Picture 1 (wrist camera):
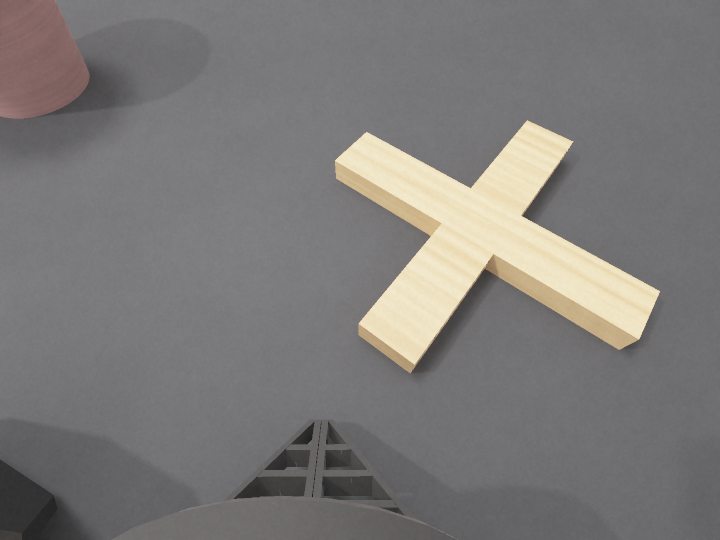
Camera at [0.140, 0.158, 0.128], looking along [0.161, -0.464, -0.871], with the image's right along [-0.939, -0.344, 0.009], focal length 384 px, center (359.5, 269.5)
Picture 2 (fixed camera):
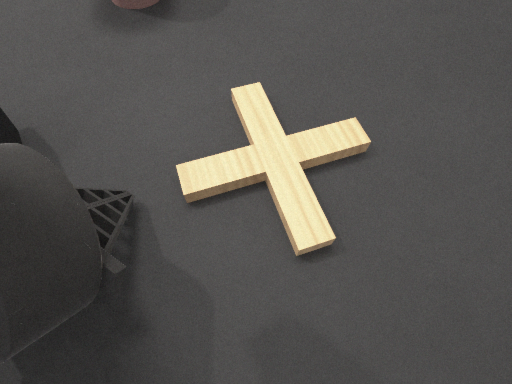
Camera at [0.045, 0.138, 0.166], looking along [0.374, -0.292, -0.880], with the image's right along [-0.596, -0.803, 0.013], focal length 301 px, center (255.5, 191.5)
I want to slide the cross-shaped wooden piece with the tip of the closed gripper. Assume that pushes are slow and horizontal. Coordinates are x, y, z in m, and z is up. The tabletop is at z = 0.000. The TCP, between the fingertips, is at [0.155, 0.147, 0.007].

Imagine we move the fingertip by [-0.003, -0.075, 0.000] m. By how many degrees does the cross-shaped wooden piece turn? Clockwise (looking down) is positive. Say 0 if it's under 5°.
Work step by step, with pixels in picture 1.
The push goes from [321, 427] to [404, 232].
In picture 1, it goes mostly up.
The center of mass is at [477, 227].
The push's line passes left of the center of mass.
Pushing up, left of the center of mass, turns it clockwise.
Answer: 18
